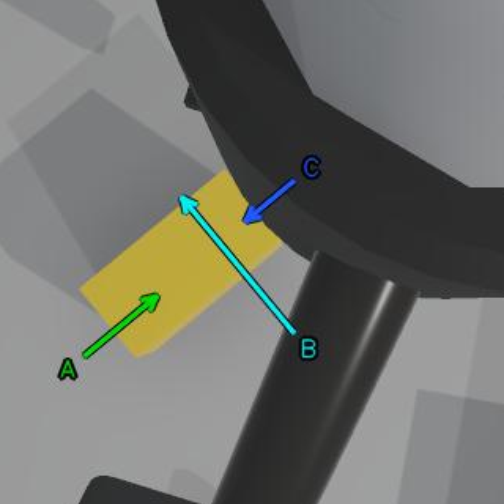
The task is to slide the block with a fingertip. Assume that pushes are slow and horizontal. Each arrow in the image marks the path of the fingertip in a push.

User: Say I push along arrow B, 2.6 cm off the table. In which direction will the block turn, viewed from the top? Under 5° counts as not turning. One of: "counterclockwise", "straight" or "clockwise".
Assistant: counterclockwise
